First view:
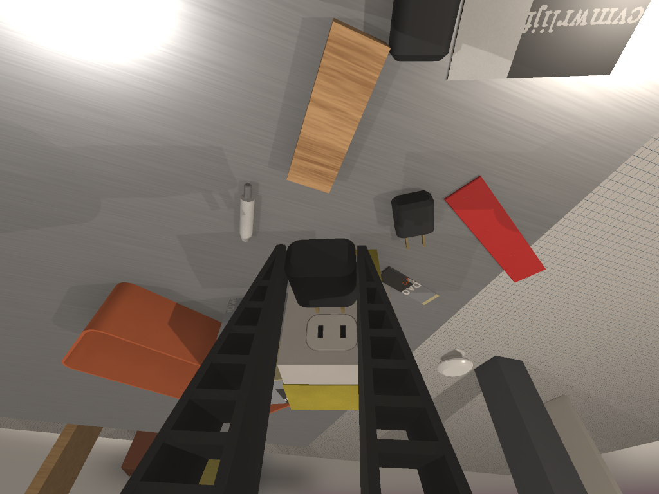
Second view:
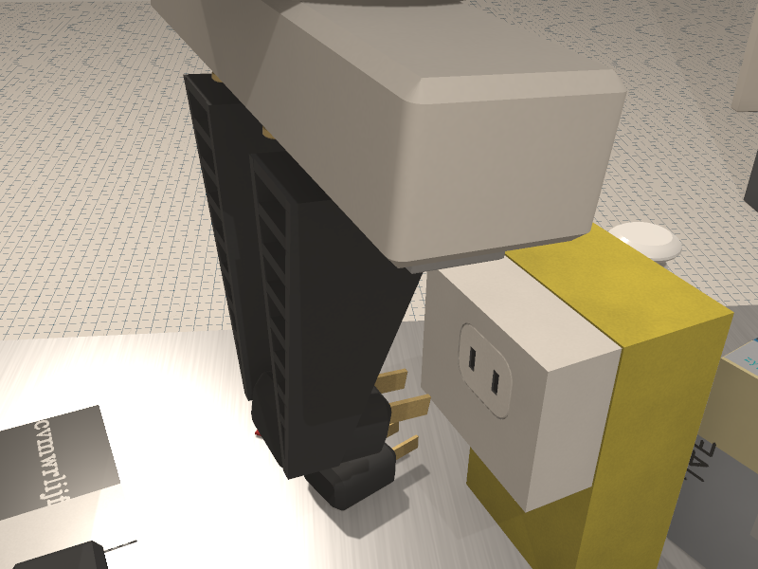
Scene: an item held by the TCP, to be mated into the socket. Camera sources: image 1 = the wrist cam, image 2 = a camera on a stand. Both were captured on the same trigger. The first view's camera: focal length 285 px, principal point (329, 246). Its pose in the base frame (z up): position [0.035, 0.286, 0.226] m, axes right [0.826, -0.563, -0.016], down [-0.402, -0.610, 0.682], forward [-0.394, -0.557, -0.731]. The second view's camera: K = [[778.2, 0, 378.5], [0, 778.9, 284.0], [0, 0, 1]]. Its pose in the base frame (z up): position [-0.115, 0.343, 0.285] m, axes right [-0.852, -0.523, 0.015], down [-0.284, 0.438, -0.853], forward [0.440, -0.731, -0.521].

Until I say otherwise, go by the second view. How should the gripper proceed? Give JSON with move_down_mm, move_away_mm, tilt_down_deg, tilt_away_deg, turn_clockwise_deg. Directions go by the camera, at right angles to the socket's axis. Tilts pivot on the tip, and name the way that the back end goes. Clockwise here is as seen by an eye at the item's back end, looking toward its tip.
{"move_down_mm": 0.0, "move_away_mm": 0.0, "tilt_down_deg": 3, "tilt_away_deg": 8, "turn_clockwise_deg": -2}
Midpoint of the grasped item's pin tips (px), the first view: (330, 307)
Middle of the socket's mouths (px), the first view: (331, 331)
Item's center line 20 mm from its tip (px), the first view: (326, 287)
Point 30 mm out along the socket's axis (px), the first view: (330, 299)
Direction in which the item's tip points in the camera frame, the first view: [0.10, 0.62, 0.78]
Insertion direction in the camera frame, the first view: [0.03, 0.73, 0.68]
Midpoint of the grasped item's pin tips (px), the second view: (416, 390)
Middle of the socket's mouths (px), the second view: (483, 370)
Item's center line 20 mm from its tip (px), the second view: (356, 404)
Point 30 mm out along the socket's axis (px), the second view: (394, 397)
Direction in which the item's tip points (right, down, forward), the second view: [0.86, -0.12, 0.50]
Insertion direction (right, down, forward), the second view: [0.90, -0.22, 0.38]
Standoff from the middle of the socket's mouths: 0.0227 m
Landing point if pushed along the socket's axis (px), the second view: (483, 370)
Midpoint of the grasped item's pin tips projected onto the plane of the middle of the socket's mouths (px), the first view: (331, 331)
